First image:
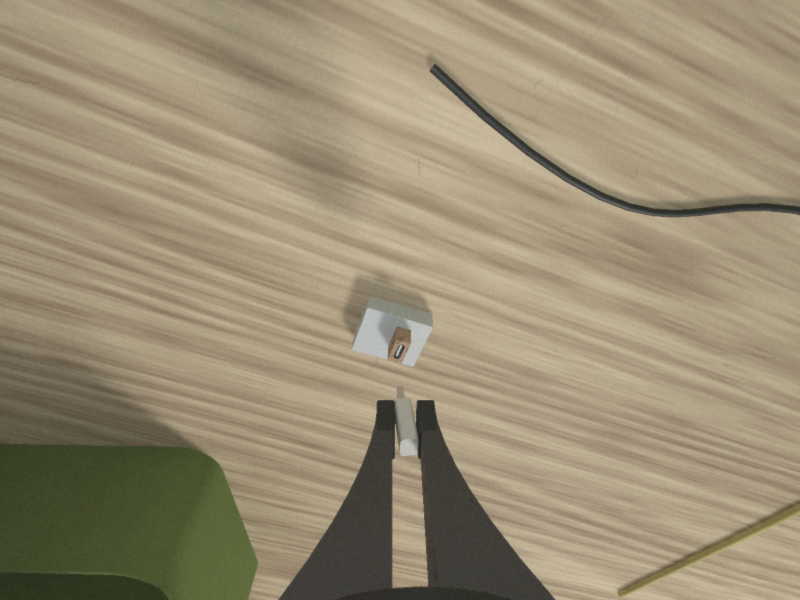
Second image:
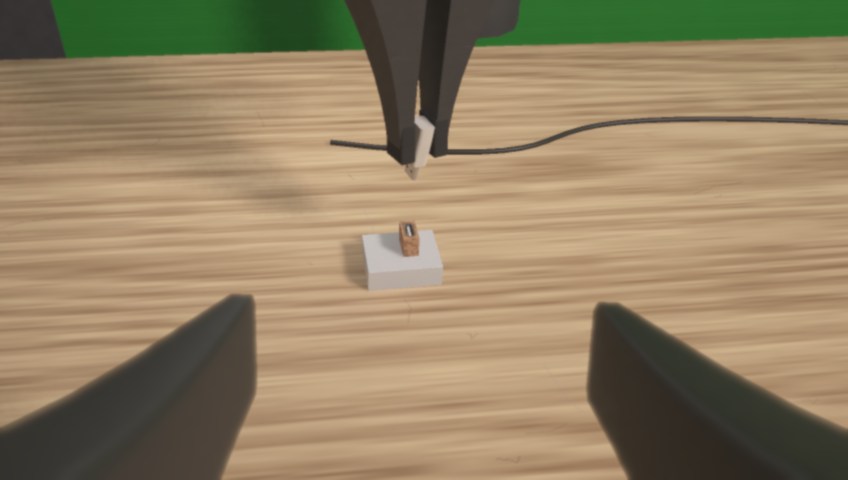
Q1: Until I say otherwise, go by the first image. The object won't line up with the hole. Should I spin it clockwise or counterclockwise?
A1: Spin it 19° clockwise.
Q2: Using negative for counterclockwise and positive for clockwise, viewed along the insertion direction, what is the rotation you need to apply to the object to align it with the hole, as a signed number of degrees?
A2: +19°
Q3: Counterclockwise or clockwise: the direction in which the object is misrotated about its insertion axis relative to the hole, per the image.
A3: counterclockwise
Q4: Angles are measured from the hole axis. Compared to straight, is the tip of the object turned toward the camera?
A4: Yes
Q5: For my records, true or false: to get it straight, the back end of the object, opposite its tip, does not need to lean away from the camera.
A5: True
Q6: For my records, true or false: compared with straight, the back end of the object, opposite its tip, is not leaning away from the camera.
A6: False
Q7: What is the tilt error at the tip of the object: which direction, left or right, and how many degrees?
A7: Left, 9°
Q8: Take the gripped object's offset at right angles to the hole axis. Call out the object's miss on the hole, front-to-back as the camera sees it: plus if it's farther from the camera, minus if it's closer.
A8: -1.8 mm
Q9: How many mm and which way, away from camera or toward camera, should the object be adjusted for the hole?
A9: 1.8 mm away from the camera.
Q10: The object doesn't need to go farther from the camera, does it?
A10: Yes, it does.
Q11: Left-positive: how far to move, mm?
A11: 0.8 mm
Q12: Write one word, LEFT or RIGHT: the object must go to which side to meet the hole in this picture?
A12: LEFT
